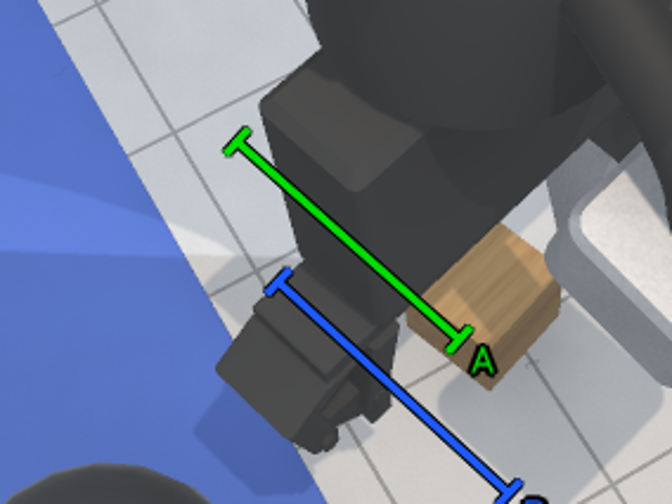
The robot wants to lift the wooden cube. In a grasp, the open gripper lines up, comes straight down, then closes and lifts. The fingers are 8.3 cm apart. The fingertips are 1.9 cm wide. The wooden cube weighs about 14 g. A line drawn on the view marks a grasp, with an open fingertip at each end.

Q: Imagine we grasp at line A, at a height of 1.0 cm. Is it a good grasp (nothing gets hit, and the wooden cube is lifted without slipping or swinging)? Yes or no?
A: No
